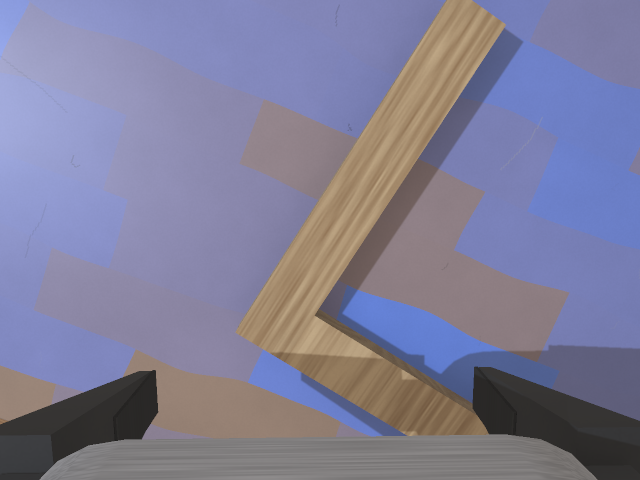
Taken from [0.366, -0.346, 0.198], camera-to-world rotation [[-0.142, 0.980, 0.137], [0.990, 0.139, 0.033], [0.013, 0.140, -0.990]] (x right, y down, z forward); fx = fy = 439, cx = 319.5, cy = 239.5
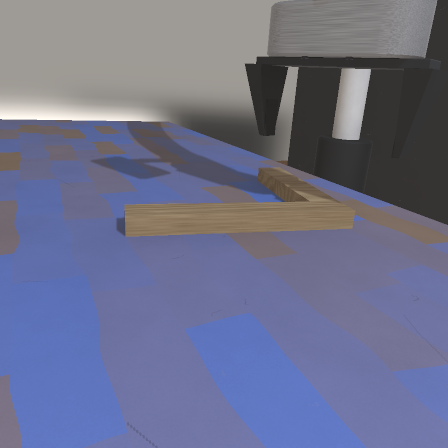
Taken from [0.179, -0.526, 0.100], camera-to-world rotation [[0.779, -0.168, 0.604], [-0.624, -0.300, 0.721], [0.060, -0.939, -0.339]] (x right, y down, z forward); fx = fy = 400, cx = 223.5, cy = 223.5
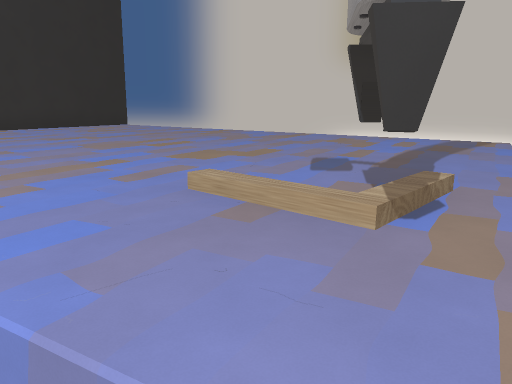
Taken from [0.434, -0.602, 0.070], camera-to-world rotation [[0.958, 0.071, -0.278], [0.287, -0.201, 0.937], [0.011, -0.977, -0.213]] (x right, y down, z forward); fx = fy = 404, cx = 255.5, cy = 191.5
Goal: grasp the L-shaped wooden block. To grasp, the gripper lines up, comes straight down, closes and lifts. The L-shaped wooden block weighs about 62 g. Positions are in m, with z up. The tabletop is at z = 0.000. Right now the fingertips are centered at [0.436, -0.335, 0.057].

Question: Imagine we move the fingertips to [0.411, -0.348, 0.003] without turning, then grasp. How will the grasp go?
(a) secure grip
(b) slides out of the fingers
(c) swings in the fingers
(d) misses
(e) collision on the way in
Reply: a

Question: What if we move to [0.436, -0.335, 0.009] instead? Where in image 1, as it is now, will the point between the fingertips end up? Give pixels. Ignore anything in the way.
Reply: [315, 337]
